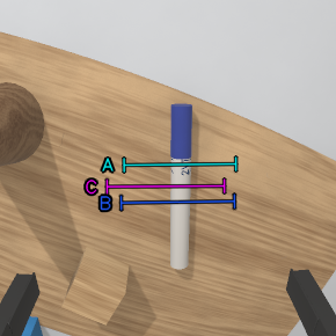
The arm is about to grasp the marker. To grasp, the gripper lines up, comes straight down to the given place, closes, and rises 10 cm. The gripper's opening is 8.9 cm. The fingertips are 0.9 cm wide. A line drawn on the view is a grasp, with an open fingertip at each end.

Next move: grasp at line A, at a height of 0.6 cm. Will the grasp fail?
No
